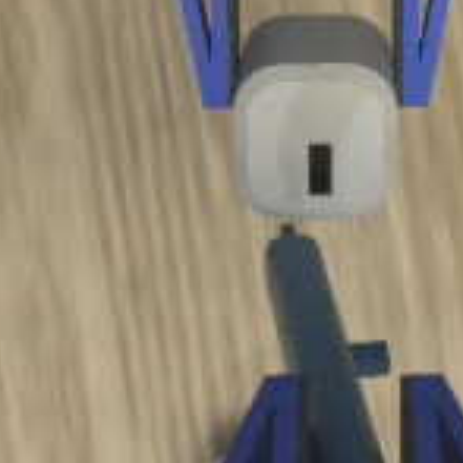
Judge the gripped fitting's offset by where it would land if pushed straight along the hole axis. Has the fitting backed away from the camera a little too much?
Yes
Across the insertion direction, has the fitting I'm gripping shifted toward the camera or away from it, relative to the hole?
It has shifted away from the camera.
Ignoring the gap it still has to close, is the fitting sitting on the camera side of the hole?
No
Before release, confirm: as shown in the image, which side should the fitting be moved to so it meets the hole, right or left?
Right
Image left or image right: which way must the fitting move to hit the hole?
Image right
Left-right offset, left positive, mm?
5 mm
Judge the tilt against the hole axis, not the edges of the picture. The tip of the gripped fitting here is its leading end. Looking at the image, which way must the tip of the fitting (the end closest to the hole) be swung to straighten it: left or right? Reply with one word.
right
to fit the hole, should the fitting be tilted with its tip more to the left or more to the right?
right
